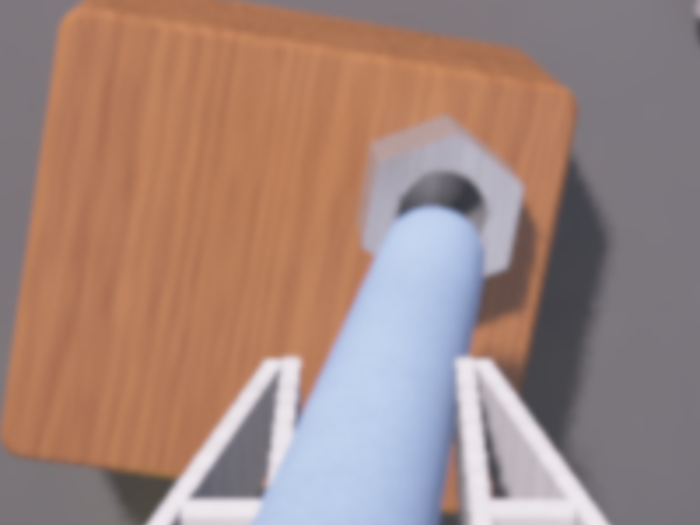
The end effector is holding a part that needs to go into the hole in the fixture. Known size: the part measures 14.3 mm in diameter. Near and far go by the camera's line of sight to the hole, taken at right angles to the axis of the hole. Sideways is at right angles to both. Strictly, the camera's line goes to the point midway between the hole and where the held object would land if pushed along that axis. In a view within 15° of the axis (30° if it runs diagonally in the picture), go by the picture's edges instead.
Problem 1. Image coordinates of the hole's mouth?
(443, 216)
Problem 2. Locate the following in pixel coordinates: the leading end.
(433, 258)
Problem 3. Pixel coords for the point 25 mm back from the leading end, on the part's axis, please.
(412, 323)
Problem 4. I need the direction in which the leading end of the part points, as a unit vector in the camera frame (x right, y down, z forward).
[0.14, -0.13, 0.98]
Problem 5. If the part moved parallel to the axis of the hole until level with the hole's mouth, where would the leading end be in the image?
(410, 199)
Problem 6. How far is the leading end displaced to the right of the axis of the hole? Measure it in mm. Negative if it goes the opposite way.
-3.8
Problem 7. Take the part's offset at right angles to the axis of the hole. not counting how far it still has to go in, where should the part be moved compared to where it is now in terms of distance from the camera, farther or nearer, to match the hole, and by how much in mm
farther, 4.7 mm
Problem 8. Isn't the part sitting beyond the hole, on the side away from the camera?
No
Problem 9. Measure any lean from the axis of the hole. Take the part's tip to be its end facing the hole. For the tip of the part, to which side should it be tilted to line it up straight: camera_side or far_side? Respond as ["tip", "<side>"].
["tip", "camera_side"]
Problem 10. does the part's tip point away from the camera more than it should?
yes
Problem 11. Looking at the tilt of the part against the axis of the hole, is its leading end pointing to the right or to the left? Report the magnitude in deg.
11° right
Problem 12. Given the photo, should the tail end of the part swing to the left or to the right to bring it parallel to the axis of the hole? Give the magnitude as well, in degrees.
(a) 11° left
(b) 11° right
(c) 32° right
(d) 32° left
b
